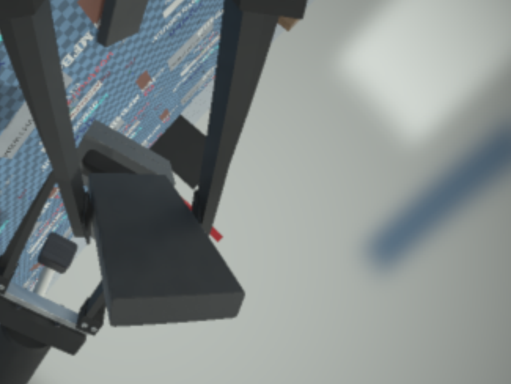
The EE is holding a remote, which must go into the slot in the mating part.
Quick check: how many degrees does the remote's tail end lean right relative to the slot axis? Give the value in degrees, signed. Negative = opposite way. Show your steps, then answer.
Tip at (127, 183)
50 mm back along its center line: (146, 227)
If it were straight, that would be at (124, 225)
The difference has a component of 22.6 px right
At about 2.34 px/mm, that's 22.6 / 2.34 = 9.7 mm
Its tail end leans asin(9.7 / 50) = 11° that way, so its tip points left
So: +11
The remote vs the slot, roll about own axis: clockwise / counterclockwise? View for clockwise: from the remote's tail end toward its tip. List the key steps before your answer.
Across its tip, its midline runs from (87, 183) to (165, 184)
Matched to the slot, that would run from (92, 166) to (160, 199)
So it's rolled about 25° counterclockwise
So: counterclockwise
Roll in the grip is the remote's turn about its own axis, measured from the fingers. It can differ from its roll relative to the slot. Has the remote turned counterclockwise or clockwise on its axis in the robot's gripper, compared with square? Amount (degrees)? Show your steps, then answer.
Across its tip, its midline runs from (87, 183) to (165, 184)
Square in the fingers, that would run from (87, 187) to (166, 180)
So it's rolled about 7° clockwise
So: clockwise, 7°
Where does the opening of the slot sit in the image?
(119, 178)
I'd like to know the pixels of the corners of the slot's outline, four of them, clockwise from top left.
(89, 146), (162, 187), (147, 209), (76, 170)
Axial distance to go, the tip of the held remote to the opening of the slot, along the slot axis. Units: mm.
Hard to tell at this size: about 9 to 31 mm. A closer look would help.
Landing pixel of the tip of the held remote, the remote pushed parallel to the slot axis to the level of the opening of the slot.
(128, 176)
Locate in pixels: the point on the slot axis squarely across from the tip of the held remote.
(118, 186)
